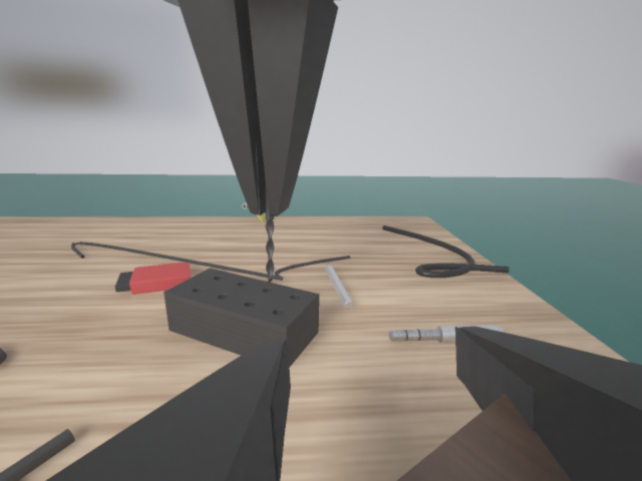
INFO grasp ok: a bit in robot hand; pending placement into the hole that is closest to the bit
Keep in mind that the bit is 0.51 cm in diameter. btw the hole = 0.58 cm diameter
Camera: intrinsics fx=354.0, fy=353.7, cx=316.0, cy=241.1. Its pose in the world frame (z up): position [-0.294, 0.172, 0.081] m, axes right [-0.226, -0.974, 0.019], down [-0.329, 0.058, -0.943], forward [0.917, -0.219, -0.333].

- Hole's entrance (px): (267, 290)
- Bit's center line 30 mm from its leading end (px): (269, 233)
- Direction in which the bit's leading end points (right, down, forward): [-0.04, 0.95, 0.30]
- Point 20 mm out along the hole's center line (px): (266, 259)
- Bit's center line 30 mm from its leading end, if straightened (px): (268, 233)
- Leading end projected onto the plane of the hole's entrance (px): (270, 287)

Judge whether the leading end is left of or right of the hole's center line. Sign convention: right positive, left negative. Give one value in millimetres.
2

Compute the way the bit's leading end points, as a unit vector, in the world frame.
[-0.03, 0.02, -1.00]

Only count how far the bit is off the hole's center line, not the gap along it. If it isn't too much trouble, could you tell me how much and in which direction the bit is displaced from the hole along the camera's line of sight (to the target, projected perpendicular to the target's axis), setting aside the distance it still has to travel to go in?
4 mm away from the camera

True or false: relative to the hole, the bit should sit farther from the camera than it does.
False

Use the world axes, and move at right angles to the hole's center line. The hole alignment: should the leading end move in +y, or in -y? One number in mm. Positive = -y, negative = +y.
-2

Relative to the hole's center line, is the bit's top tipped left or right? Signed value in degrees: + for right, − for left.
1

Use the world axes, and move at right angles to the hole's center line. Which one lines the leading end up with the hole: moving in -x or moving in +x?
-x

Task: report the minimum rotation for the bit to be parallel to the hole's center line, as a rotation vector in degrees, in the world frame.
[-1, -2, 0]

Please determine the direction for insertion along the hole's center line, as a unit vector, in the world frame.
[0.00, 0.00, -1.00]

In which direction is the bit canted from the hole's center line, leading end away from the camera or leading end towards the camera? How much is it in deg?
Towards, 2°
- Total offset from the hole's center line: 4 mm
